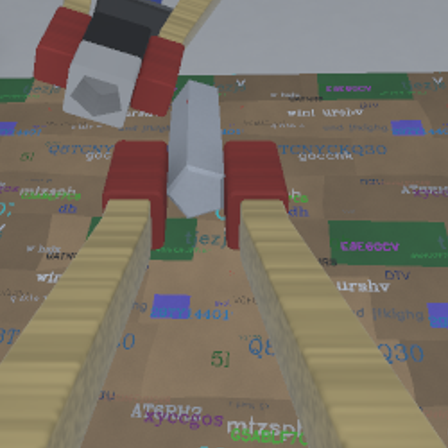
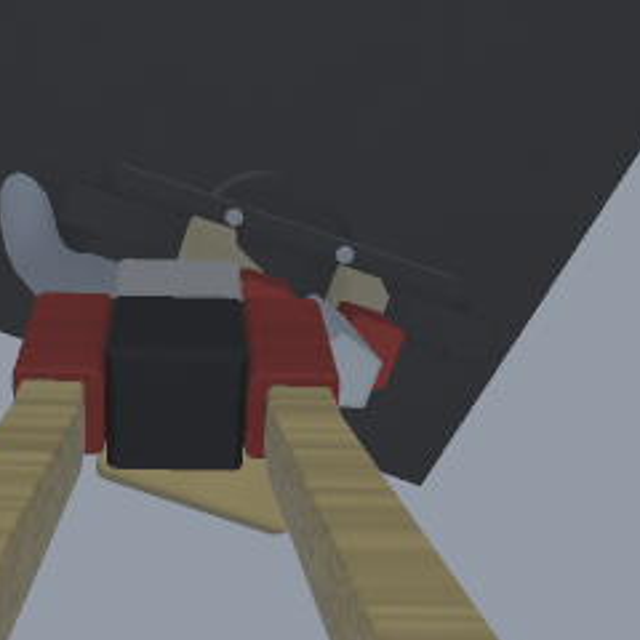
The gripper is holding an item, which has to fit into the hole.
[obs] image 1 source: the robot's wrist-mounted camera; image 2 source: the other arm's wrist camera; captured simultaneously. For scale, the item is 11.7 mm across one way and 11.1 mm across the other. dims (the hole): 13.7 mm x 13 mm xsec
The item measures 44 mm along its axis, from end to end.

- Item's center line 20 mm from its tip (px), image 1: (197, 137)

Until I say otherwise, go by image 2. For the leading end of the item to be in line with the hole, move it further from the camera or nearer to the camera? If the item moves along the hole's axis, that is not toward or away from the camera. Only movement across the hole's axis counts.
Nearer
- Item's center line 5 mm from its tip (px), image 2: (337, 367)

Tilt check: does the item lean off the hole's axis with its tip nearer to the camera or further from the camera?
Nearer

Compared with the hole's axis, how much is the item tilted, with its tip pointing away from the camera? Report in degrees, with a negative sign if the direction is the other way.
-18.7
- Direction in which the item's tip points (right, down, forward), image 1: [0.00, -0.45, 0.89]
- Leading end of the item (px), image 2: (342, 375)
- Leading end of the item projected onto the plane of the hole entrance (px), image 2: (343, 380)
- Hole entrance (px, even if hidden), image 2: (177, 316)
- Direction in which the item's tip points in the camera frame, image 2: [-0.03, 0.17, -0.99]
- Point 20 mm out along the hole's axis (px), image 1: (76, 152)
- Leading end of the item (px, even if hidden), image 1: (197, 100)

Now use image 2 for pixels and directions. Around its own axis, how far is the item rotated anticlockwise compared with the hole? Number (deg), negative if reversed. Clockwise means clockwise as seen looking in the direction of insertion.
-0.4
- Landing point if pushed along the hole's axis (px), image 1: (198, 96)
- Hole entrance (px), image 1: (97, 97)

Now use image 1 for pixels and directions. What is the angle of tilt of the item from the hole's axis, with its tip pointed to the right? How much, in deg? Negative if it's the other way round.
-2.3

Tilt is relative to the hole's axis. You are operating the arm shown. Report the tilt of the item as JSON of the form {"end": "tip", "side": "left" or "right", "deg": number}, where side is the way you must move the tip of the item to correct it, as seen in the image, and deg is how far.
{"end": "tip", "side": "right", "deg": 2.3}
